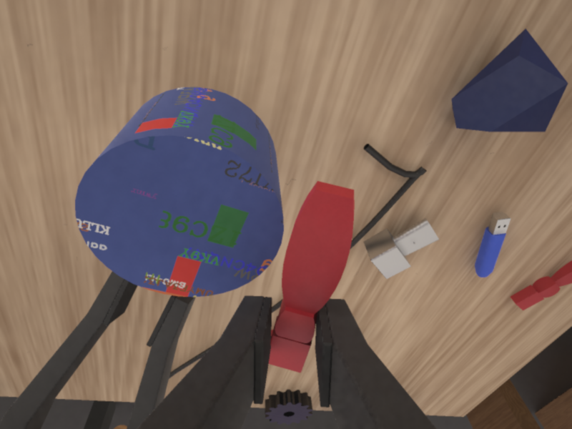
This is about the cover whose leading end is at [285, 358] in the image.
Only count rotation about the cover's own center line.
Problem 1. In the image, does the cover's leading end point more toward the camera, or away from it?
away
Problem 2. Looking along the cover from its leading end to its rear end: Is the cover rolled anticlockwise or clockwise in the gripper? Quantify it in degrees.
9.0 degrees anticlockwise
